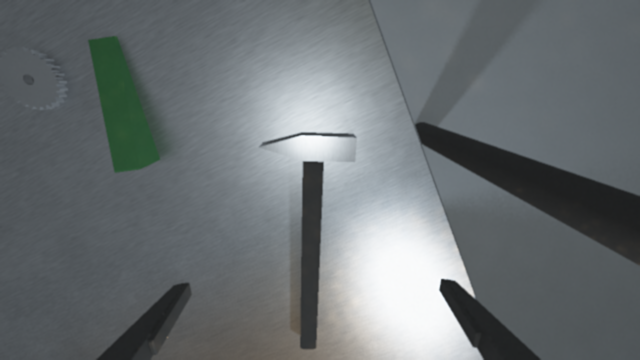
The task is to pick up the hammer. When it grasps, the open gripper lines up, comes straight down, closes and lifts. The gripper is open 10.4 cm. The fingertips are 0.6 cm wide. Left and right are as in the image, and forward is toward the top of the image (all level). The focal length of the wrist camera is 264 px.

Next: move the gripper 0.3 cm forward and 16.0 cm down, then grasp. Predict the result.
It's held firmly, and lifts cleanly.

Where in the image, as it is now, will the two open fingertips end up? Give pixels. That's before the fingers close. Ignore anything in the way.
(261, 167) and (367, 166)

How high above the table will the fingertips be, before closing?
1.1 cm

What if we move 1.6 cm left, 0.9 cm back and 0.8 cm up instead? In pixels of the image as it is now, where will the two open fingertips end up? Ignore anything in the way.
(144, 320) and (404, 315)

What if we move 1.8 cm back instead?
(197, 320) and (432, 315)
